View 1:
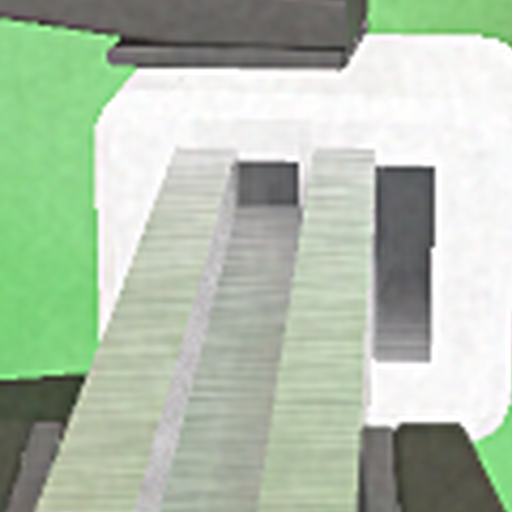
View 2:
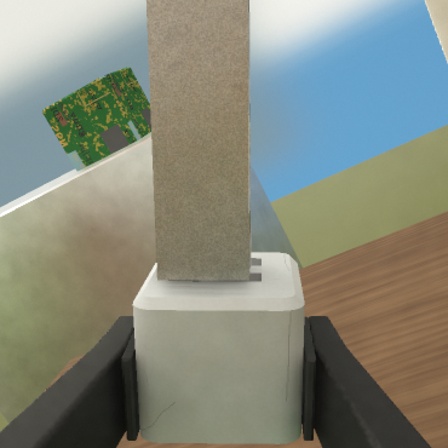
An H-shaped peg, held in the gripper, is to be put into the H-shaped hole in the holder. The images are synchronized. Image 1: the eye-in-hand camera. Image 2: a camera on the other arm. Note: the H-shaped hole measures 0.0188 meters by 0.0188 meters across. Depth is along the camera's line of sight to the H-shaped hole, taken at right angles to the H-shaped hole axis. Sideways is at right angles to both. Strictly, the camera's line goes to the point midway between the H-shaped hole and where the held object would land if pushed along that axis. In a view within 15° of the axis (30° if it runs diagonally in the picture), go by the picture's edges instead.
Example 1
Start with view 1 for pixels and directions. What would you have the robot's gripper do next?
Swing the H-shaped peg's tail end 4 degrees left, pivoting on its tip. Move the H-shaped peg 5.3 mm right. Then push it straight in.
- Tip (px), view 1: [275, 243]
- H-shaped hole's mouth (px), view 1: [330, 262]
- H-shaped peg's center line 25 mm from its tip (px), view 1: [259, 328]
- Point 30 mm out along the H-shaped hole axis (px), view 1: [291, 370]
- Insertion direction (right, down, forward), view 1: [0.12, -0.33, 0.94]
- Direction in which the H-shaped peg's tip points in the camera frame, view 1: [0.04, -0.33, 0.94]
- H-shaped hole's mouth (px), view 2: [217, 268]
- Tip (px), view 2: [207, 271]
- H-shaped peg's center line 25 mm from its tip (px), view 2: [204, 147]
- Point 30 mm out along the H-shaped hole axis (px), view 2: [215, 124]
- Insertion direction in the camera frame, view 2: [0.00, 0.95, 0.31]
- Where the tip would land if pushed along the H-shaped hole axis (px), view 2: [207, 275]
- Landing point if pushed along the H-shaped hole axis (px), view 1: [276, 241]
